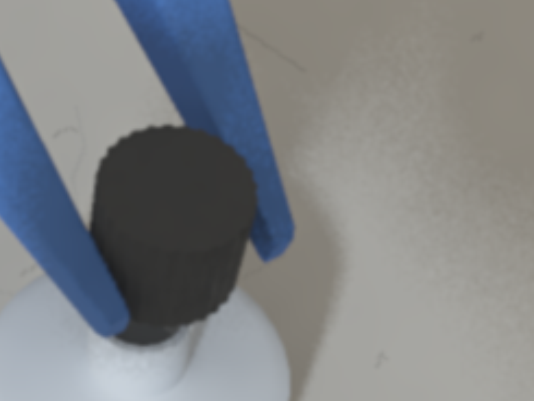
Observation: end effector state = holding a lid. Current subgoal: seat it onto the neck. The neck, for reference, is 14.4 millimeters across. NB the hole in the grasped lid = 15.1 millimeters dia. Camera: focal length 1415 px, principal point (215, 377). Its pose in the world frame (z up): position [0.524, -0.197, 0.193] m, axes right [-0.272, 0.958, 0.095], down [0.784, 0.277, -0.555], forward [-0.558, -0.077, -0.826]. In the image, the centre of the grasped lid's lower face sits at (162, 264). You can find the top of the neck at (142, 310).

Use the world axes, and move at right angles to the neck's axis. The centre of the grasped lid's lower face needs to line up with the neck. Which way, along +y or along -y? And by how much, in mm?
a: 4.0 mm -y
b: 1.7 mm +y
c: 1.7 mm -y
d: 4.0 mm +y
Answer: c
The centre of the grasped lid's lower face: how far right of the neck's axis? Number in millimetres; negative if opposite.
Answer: 2.1
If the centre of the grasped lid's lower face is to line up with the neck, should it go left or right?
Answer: left
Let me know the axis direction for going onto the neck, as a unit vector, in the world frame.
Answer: [0.00, 0.00, -1.00]
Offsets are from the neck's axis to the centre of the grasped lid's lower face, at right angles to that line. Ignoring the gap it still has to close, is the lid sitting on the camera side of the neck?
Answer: No
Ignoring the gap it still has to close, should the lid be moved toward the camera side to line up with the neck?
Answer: Yes
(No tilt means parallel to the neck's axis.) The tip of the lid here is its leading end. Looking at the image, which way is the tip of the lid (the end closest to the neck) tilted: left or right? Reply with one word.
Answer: left
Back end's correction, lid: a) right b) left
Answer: b
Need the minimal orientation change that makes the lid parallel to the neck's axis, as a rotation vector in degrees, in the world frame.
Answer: [3, -1, 0]
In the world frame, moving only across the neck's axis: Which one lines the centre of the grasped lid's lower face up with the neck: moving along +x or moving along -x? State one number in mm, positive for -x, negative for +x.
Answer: -1.8
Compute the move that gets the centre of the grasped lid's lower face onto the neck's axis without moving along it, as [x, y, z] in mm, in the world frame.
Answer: [1.8, -1.7, 0.0]
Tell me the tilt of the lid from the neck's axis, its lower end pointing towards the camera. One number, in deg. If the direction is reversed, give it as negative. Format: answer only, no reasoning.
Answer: -2
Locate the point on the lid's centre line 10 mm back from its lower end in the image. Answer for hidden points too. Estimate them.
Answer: (171, 217)
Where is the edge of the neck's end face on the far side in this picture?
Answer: (146, 269)
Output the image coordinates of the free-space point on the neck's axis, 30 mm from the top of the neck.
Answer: (155, 160)
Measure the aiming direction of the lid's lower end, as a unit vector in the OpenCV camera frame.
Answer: [-0.15, 0.52, 0.84]
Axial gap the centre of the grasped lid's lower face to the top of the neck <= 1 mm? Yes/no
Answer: no
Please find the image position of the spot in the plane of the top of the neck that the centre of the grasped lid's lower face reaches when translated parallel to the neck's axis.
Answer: (158, 303)
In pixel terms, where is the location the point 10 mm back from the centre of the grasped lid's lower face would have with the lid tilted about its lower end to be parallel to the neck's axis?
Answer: (167, 214)
